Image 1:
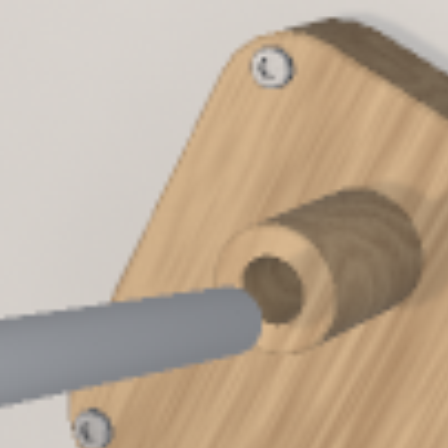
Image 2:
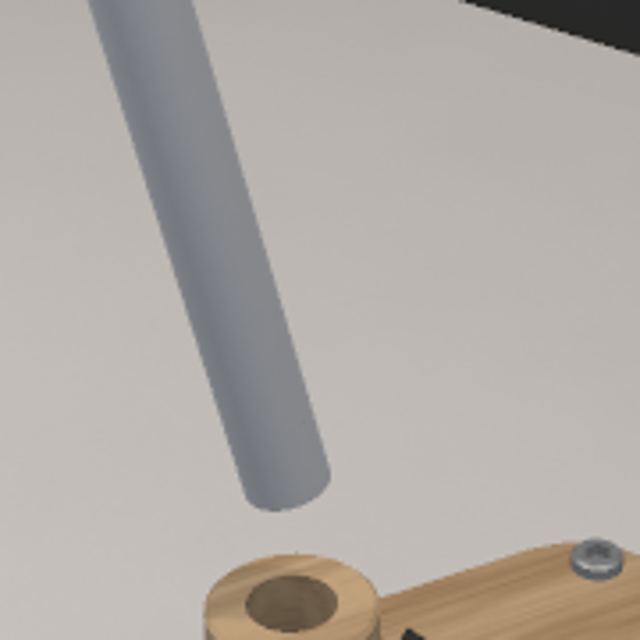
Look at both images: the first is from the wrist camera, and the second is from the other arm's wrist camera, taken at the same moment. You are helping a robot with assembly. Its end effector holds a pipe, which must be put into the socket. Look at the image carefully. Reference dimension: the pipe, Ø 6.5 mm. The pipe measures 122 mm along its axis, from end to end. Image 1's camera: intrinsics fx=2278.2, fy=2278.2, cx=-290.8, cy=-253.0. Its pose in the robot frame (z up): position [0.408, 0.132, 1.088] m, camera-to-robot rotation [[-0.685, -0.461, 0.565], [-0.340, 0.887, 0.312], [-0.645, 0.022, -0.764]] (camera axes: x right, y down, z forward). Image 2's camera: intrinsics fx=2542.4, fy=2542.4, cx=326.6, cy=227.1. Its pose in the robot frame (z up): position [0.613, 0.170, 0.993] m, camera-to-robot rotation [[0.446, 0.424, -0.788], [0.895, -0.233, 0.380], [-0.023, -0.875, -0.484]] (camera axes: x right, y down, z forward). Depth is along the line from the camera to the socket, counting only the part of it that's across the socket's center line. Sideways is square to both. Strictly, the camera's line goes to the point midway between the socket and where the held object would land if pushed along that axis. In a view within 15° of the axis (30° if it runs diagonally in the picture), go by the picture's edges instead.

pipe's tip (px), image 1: [229, 320]
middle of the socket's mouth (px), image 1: [272, 290]
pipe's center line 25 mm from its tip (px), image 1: [133, 338]
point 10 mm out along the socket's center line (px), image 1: [225, 311]
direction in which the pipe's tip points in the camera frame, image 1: [0.53, 0.15, 0.83]
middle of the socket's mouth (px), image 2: [291, 603]
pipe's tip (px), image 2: [287, 482]
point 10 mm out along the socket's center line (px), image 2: [287, 493]
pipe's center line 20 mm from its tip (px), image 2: [219, 259]
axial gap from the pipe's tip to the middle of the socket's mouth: 10.3 mm
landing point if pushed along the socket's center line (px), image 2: [291, 595]
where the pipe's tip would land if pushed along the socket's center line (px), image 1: [277, 298]
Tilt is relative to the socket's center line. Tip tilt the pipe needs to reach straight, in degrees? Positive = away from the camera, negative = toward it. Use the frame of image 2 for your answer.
-3°
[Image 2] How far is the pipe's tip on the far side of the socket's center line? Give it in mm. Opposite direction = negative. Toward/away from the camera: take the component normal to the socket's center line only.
1.0
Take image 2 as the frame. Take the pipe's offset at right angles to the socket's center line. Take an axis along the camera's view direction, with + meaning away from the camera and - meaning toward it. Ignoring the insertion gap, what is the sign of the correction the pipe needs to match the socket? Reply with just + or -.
-
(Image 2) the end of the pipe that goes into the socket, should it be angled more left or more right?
left
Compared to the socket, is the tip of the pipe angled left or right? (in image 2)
Right.
